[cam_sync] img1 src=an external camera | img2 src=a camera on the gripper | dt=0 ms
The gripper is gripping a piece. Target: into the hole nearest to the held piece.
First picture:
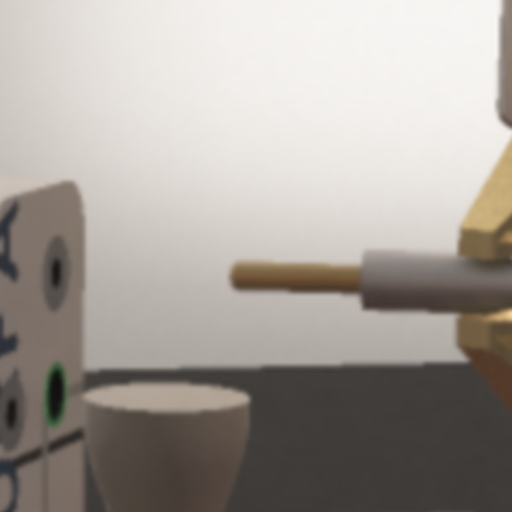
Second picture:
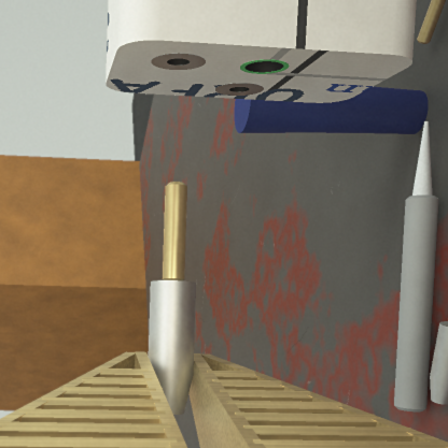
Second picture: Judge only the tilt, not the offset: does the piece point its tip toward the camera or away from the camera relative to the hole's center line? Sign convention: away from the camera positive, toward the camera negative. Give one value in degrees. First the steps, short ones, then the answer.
If it were straight, the piece would be seen about 83° from end-on
It's seen about 77° from end-on
Its tail end leans 83 - 77 = 6° toward the camera, so its tip points away from the camera
Final answer: 6
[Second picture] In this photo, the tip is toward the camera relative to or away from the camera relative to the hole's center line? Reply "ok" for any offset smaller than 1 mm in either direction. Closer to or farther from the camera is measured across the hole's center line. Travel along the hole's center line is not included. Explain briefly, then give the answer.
The second picture: tip at x=176, y=183, hole at x=178, y=61
The first picture: tip at x=231, y=275, hole at x=55, y=273
Let g be the gap along the axis, d the offset away from the second picture's camera, and s the offset to the right in the second picture
s ≈ 0.5 mm
In the second picture it looks 20.6 mm out along the axis: 0.96 g + 0.28 d = 20.6
In the first picture it looks 23.3 mm out along the axis: 0.94 g - 0.33 d + 0.11 s = 23.3
Solving: g = 22.9 mm, d = -5.1 mm
Final answer: toward
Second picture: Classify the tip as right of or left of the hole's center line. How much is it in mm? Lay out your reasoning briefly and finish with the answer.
Tip at x=176, y=183, hole at x=178, y=61
Gap along the axis ≈ 23.0 mm
Pushed straight in, it lands at x=181, y=53
Its miss has a component of 3.0 px right
Scale that way ≈ 5.53 px/mm
Offset = 3.0 / 5.53 = 0.5 mm
Final answer: 0.5 mm right
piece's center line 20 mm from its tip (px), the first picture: x=379, y=280
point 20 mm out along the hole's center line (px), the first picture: x=198, y=282
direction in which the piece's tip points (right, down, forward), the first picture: [-0.98, -0.05, 0.18]
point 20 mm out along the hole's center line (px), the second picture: x=174, y=170
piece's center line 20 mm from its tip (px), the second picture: x=172, y=293
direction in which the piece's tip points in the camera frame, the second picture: [0.03, -1.00, 0.02]
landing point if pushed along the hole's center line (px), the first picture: x=69, y=265
